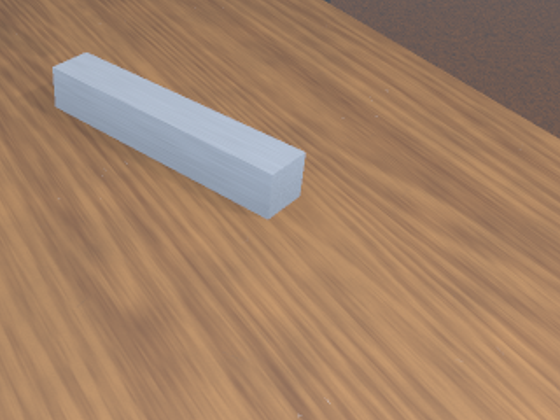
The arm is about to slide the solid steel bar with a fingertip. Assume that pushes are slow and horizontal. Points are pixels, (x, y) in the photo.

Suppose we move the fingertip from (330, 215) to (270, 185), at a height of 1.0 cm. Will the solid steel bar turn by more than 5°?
No.
